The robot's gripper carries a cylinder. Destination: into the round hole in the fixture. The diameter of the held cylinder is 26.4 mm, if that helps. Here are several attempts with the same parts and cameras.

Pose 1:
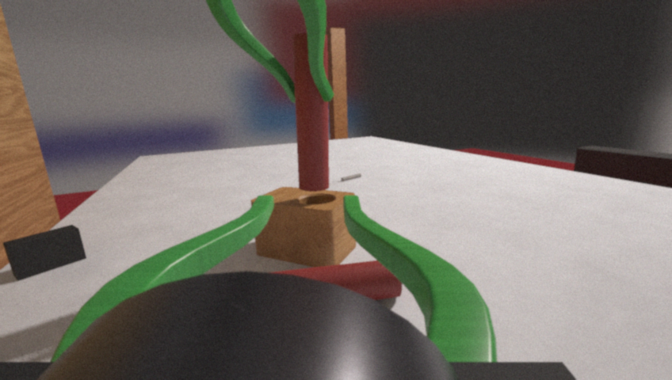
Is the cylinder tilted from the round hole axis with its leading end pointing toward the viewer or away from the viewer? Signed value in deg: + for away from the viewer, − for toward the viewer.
1.4

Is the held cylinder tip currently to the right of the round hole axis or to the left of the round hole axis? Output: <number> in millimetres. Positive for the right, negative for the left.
-1.7
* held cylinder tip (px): [314, 187]

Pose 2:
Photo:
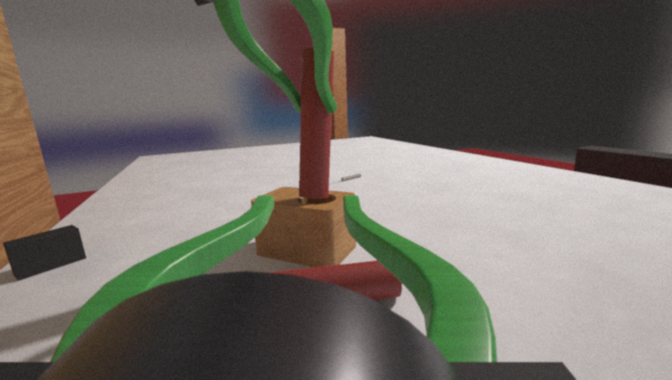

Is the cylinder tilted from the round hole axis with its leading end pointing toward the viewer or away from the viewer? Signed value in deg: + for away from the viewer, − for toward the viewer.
-5.8

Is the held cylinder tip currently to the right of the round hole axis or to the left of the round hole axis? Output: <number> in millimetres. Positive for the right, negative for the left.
-2.5
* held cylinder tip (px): [313, 195]

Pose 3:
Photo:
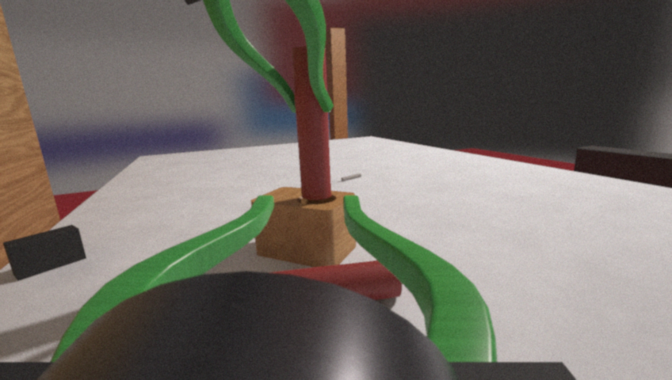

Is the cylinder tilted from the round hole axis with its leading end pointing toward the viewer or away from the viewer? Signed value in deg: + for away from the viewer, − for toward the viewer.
0.0

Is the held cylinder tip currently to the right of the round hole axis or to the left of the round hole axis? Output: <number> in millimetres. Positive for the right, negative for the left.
0.0
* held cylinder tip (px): [316, 195]

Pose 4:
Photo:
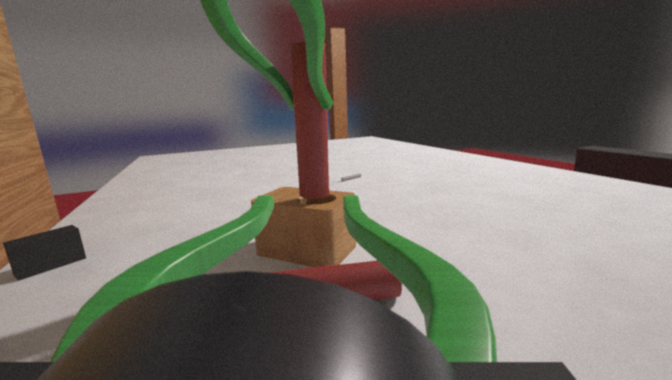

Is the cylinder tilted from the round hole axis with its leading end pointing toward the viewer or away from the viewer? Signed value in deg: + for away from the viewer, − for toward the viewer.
4.0

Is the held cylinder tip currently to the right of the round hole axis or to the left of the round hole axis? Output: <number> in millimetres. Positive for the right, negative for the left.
-1.7
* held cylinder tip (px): [314, 193]

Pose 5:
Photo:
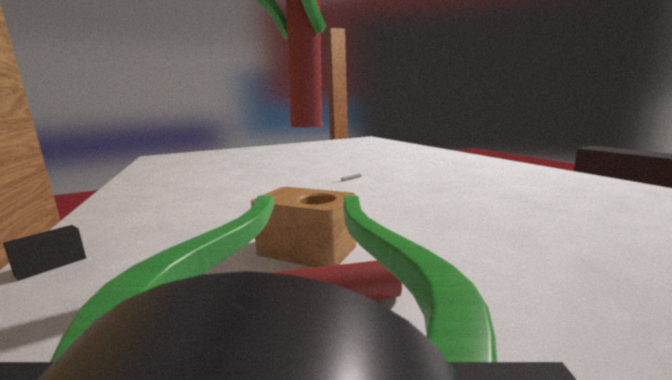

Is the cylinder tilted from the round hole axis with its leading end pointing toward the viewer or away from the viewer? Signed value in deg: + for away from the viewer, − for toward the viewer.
-3.5

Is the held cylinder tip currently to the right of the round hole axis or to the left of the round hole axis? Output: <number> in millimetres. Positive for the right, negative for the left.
-5.4
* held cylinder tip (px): [306, 127]

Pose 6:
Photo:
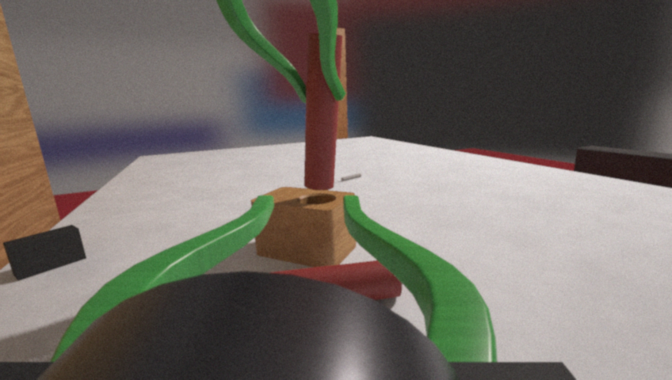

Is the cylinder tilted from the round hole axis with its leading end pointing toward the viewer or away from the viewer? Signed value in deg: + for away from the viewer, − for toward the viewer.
4.4

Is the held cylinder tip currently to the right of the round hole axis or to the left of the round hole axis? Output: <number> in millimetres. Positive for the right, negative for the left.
2.6
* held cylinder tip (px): [318, 185]

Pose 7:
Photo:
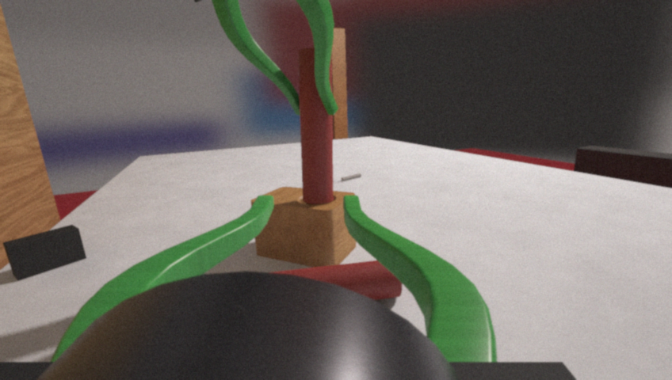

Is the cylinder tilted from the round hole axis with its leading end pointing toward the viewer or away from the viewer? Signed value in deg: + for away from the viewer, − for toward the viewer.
-2.3

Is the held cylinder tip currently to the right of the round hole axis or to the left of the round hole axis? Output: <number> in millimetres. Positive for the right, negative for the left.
1.2
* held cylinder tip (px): [318, 200]

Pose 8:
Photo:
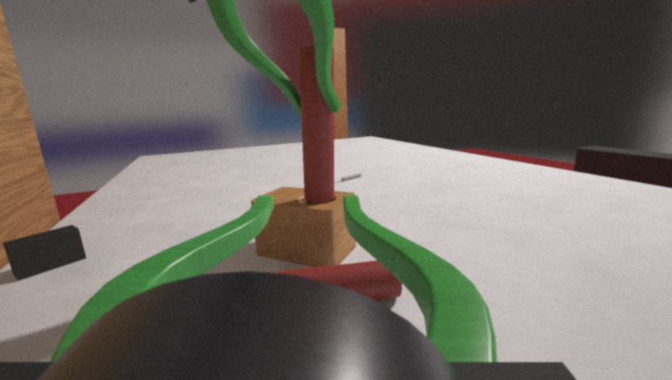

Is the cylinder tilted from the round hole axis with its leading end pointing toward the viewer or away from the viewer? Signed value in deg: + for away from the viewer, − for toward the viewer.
6.1

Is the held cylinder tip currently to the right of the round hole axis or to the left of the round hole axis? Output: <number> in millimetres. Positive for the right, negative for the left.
2.4
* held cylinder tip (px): [319, 196]
